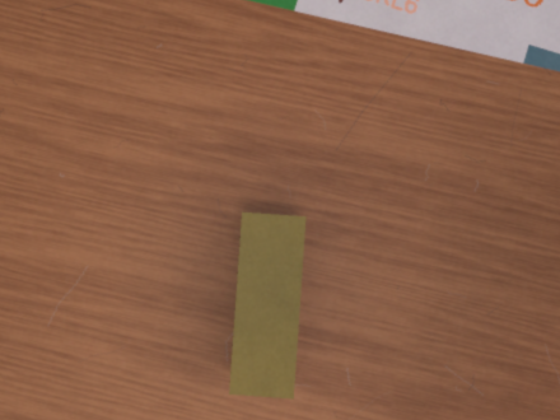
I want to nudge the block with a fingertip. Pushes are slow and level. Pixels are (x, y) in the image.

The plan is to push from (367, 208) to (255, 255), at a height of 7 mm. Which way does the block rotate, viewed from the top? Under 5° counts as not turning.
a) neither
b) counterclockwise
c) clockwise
b
